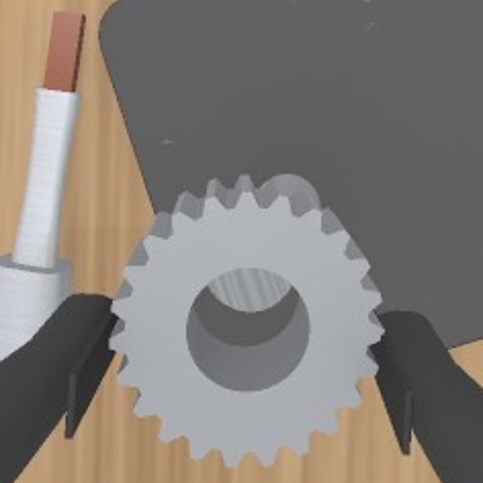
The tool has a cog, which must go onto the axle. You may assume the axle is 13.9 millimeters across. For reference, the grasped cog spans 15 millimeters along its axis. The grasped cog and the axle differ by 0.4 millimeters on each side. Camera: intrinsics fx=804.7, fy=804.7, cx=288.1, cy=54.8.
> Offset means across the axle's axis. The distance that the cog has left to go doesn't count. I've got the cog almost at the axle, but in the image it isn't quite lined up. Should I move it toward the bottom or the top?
top

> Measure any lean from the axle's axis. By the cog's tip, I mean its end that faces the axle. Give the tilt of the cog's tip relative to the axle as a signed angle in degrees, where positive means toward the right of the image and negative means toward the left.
-10°

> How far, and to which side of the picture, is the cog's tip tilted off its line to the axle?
10° to the left

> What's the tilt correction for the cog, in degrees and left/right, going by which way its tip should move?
10° right
